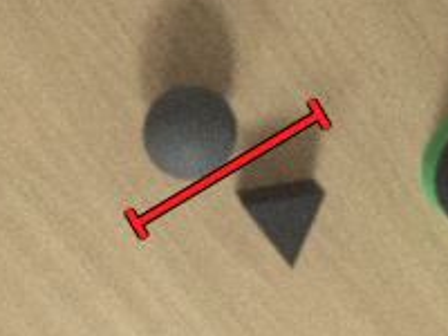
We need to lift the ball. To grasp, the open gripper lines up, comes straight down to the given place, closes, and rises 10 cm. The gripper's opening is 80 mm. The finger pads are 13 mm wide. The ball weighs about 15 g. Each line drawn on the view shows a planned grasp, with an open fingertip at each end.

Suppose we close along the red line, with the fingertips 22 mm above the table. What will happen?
A finger catches its edge, and pushes it aside.
